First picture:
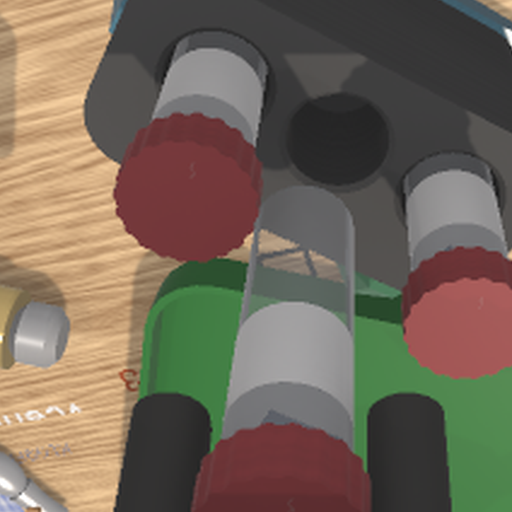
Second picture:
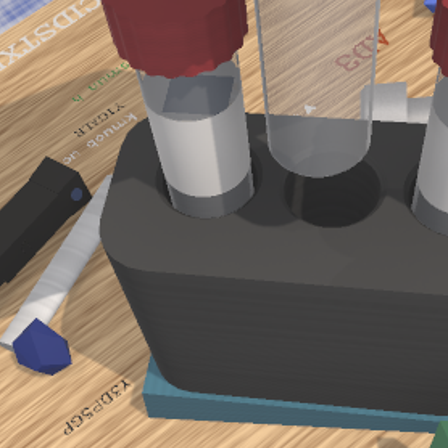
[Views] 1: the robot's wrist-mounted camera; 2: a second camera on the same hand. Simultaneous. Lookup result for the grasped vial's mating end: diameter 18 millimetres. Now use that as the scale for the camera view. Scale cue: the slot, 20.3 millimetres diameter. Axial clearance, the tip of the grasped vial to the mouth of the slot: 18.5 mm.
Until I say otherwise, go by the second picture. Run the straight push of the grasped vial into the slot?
Not yet. Swing the grasped vial's back end 2° toward the camera, pivoting on its leading end. Move the grasped vial 2.7 mm right and 8.4 mm away from the camera. Then push it straight in.

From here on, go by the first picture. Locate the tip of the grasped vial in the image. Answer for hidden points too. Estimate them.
(304, 225)

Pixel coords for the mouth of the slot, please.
(337, 144)

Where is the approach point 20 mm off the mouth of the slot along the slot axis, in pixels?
(336, 200)

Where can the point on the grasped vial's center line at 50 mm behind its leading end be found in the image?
(289, 410)

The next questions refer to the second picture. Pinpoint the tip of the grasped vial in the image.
(319, 143)

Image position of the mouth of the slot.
(332, 184)

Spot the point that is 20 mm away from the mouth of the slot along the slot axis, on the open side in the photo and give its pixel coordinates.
(335, 101)

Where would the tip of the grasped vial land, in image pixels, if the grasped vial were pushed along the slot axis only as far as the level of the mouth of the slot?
(318, 216)

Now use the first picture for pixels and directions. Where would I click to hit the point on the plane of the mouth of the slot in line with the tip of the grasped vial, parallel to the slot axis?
(308, 173)

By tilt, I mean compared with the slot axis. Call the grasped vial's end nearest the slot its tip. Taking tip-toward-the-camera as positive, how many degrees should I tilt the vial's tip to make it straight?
3 degrees

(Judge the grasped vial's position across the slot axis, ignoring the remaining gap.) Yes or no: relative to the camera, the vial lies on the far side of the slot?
Yes
